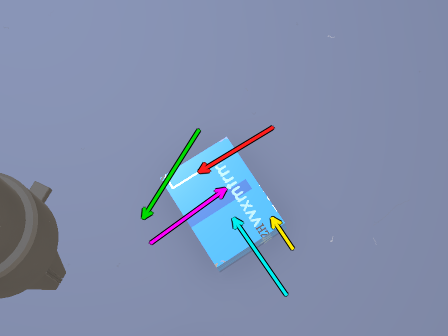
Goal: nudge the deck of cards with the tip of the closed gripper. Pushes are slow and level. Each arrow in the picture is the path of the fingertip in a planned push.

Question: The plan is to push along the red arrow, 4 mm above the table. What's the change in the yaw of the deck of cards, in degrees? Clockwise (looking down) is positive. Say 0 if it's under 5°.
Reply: -36
